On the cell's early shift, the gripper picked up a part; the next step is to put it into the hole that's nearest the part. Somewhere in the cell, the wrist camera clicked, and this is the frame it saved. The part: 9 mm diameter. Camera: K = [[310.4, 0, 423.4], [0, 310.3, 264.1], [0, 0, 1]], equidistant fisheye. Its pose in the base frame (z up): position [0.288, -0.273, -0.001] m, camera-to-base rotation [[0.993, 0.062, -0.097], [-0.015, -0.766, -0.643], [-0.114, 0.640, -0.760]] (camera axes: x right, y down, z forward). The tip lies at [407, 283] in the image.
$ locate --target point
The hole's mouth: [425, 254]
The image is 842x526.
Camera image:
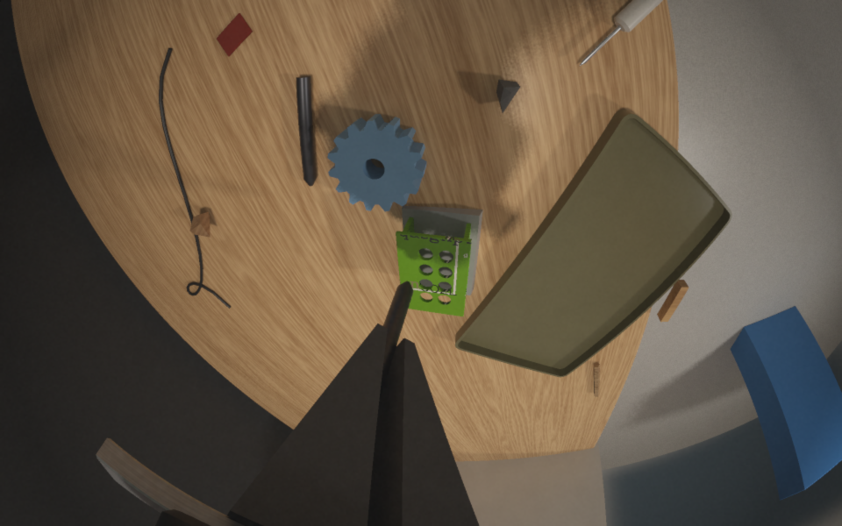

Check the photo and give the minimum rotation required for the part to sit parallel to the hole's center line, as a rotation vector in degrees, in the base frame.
[0, -1, 0]
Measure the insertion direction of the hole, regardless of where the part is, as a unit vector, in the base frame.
[0.10, 0.00, -1.00]
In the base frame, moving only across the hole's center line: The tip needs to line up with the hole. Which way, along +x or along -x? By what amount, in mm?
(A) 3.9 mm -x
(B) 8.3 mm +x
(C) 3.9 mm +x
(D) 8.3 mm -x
C
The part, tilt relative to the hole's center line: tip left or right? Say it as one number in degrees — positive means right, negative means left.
-1
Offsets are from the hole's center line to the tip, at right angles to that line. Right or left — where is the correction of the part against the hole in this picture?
Right
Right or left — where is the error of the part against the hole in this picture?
Left
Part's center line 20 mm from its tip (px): [398, 310]
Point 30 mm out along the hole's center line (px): [414, 288]
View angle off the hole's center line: 40°
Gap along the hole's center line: 28.3 mm
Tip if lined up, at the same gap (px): [414, 286]
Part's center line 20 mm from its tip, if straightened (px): [397, 310]
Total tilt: 1°
